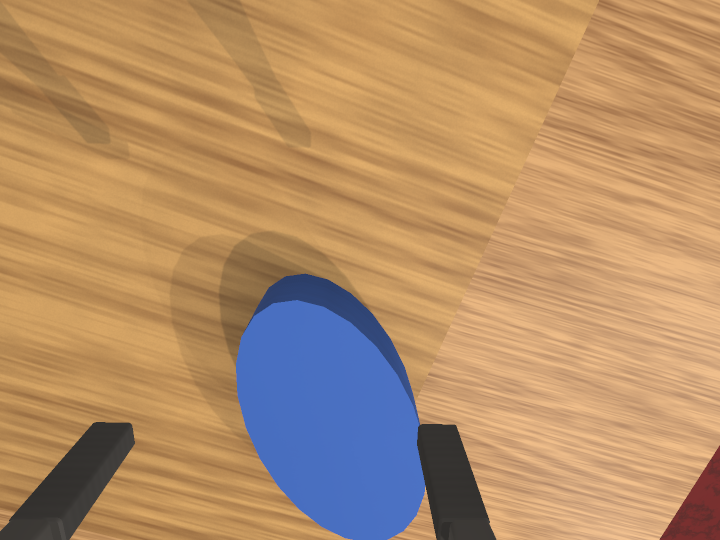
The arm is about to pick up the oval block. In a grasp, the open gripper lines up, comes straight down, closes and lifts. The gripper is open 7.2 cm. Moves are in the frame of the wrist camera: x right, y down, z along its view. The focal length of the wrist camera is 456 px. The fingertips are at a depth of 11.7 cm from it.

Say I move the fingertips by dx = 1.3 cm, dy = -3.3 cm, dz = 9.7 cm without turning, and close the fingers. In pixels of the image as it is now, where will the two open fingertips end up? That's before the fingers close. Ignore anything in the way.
[264, 288] and [418, 290]

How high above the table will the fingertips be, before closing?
0.9 cm

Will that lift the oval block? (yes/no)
no

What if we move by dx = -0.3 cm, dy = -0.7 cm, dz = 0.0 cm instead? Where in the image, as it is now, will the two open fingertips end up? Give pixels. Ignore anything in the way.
[123, 405] and [406, 407]

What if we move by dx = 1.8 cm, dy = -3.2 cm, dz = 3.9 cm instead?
[245, 296] and [456, 299]

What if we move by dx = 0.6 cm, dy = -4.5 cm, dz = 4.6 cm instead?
[215, 259] and [418, 262]

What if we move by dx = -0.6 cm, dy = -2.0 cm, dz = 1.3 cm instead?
[137, 344] and [392, 347]

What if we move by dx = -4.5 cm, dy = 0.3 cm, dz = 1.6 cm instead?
[4, 425] and [255, 426]

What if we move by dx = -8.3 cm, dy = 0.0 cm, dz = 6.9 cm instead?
[14, 372] and [193, 373]

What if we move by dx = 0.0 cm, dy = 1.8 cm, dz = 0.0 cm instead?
[134, 504] and [417, 504]
